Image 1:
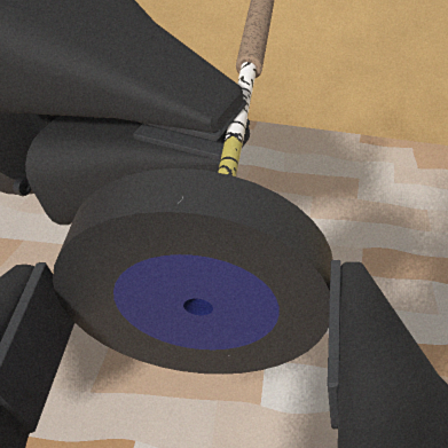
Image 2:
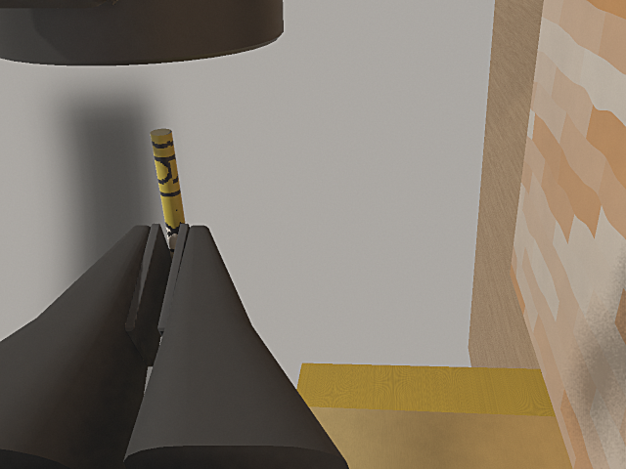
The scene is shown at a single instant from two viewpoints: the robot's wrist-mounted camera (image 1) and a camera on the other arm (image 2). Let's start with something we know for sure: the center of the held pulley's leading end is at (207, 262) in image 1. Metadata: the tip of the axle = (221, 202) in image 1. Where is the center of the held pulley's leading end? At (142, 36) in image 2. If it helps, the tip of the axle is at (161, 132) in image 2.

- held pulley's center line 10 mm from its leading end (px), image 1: (199, 303)
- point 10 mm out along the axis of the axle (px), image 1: (214, 237)
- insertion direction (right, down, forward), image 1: [-0.02, -0.76, 0.65]
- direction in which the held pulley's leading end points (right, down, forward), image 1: [-0.02, -0.76, 0.65]
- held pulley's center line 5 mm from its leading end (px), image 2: (137, 5)
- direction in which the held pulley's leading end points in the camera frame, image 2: [0.00, 0.86, 0.50]
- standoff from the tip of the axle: 17 mm
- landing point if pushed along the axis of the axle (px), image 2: (157, 132)
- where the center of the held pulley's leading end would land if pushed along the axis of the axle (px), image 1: (220, 200)
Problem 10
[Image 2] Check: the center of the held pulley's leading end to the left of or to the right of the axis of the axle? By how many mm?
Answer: left, 1 mm
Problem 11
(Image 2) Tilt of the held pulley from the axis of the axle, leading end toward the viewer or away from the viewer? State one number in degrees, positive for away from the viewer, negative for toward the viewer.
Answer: 0
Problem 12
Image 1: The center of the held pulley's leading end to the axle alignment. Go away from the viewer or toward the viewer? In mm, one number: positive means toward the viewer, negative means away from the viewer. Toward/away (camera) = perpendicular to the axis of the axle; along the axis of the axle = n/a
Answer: -1
